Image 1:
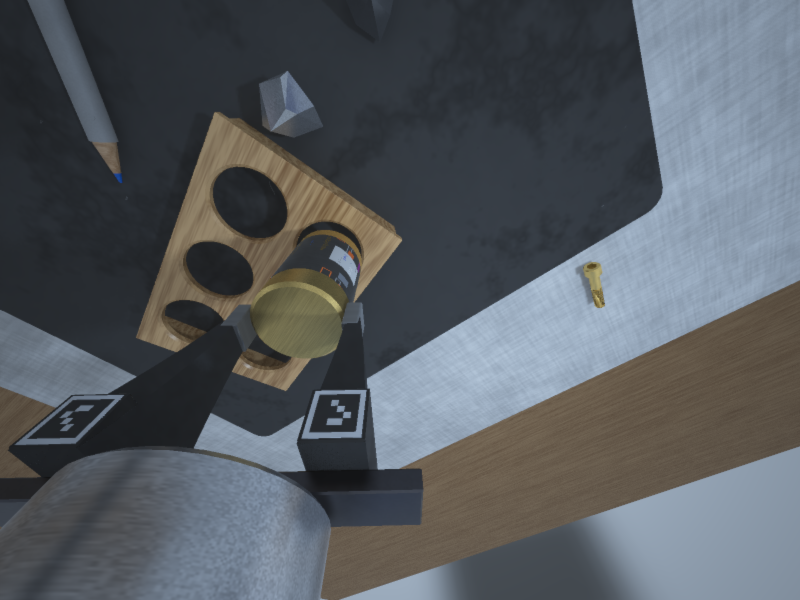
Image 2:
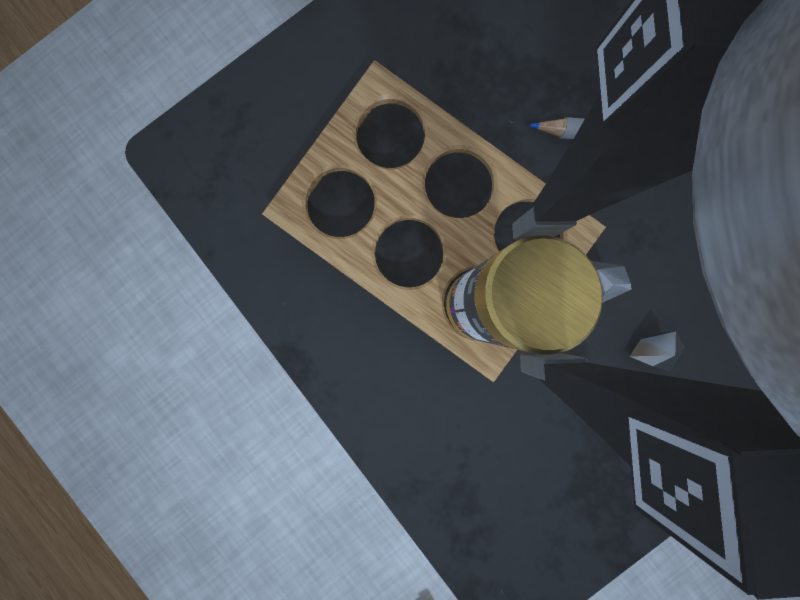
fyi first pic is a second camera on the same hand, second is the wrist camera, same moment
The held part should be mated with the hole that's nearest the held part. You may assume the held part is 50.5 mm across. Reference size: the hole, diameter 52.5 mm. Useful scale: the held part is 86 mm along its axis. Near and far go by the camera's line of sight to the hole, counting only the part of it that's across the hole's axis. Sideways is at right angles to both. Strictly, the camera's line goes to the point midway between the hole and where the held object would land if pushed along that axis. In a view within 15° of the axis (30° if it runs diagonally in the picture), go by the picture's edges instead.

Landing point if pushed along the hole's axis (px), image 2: [477, 305]
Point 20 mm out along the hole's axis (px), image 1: [325, 265]
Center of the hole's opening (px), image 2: [479, 303]
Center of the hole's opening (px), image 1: [328, 254]
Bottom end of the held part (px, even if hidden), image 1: [329, 260]

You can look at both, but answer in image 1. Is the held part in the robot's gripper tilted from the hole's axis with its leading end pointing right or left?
Right
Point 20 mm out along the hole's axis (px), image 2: [487, 303]
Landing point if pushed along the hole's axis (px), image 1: [331, 255]

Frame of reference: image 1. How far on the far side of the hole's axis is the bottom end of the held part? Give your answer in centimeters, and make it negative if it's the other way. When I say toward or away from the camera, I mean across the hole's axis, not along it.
0.09
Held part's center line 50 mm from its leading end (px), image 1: [314, 292]
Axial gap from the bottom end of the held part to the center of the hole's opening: 0.87 cm
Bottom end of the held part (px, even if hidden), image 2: [480, 305]

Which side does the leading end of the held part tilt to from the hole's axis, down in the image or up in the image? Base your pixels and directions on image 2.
Down

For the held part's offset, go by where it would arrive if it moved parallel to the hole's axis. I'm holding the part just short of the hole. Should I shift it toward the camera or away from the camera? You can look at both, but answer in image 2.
I should shift it away from the camera.

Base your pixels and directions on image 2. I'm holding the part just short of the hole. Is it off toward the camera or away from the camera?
It's off toward the camera.
